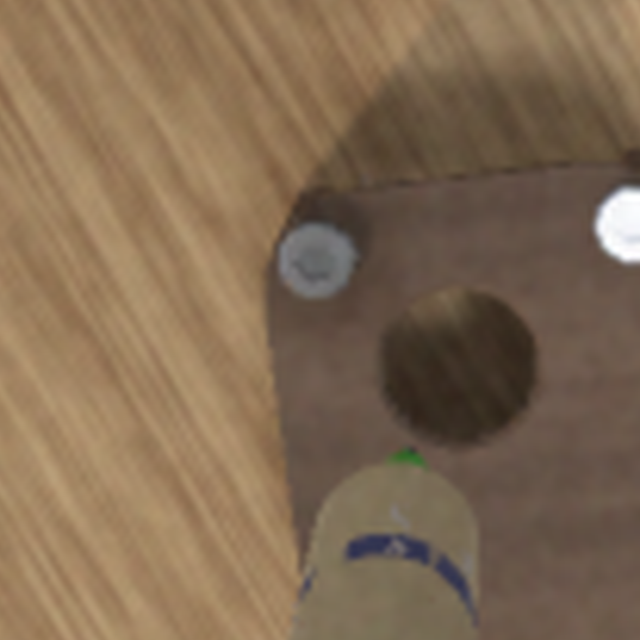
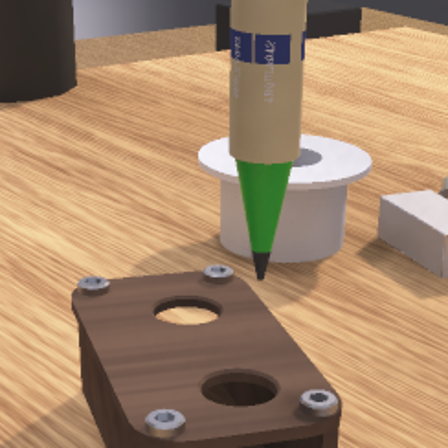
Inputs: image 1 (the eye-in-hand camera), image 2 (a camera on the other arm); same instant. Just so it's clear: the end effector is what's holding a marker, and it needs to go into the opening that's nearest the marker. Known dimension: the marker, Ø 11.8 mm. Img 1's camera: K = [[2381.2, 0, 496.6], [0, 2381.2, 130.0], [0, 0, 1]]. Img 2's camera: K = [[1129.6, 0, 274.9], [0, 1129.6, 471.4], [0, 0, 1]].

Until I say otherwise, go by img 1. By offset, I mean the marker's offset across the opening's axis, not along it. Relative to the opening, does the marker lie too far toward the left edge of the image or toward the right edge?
It lies too far toward the left edge.
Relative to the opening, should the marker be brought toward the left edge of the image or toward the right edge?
It should be brought toward the right edge.
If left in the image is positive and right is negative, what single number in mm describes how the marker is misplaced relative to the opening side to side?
+4 mm
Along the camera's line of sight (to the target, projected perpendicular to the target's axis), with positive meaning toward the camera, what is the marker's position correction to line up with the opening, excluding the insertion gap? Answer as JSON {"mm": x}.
{"mm": 2}
